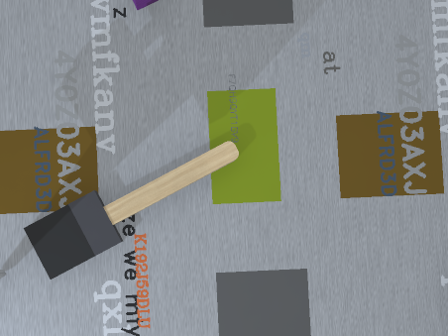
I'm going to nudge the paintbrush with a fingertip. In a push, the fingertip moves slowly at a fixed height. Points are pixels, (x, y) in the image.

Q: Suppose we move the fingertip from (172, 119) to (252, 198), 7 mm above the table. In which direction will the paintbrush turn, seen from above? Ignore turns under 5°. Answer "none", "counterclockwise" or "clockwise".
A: clockwise
